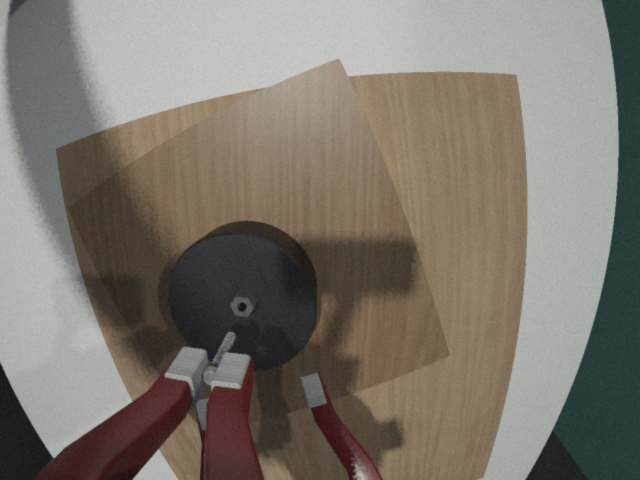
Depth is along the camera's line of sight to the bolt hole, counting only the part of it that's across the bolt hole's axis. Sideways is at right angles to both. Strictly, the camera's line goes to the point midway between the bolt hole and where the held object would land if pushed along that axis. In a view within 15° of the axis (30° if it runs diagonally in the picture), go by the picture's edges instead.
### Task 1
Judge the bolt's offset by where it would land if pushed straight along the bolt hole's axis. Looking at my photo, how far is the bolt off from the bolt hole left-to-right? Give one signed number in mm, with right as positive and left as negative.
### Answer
+1.4 mm

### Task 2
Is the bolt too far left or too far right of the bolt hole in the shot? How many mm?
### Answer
Right, 1.4 mm

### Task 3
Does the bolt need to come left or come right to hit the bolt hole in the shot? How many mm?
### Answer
Left, 1.4 mm

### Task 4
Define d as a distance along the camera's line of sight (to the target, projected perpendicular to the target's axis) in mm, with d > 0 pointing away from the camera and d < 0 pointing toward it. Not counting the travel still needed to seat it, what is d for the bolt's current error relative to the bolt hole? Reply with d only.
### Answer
2.1

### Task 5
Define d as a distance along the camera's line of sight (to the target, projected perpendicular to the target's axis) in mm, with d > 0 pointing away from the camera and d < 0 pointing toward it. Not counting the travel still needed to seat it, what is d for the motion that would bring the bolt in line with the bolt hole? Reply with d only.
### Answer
-2.1
